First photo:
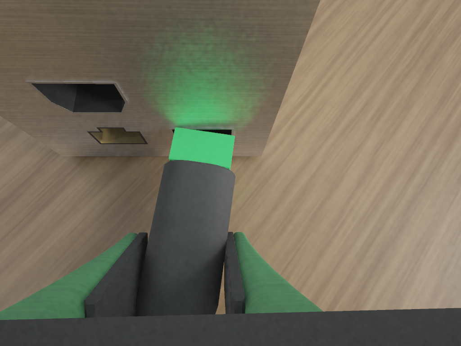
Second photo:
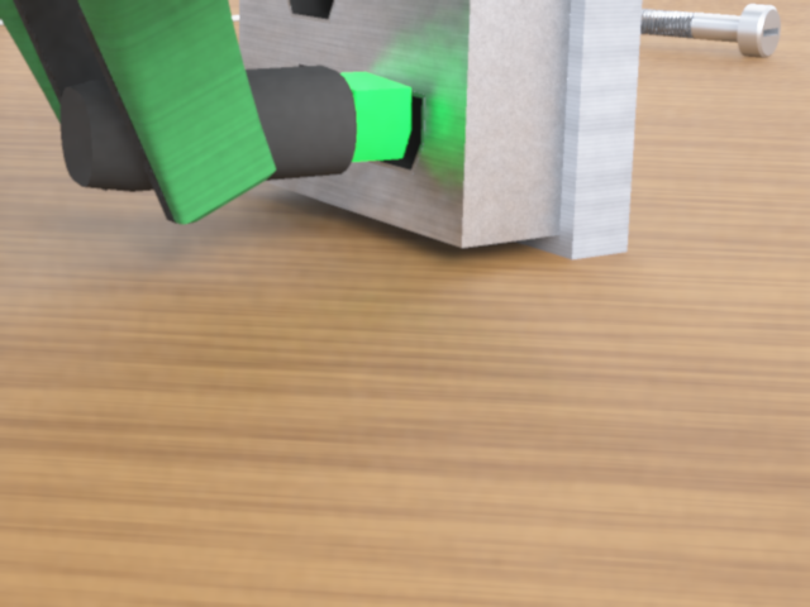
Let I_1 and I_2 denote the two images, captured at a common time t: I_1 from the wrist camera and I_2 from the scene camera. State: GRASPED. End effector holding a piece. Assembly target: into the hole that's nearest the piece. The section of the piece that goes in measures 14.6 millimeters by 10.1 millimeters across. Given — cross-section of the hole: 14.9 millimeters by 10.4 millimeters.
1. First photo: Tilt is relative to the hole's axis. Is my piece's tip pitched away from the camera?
No.
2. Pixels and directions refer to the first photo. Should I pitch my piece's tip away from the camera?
Yes.
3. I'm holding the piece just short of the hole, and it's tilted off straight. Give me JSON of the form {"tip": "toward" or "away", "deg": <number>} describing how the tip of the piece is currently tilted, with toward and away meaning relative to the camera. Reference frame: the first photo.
{"tip": "toward", "deg": 1.7}
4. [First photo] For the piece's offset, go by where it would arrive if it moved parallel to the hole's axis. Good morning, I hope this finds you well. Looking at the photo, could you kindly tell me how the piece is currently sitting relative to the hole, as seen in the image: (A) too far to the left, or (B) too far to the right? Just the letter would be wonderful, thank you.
B
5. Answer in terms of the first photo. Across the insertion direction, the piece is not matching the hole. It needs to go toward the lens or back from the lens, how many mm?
Back from the lens, 2 mm.
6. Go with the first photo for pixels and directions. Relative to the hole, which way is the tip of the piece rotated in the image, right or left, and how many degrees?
Right, 8.2 degrees
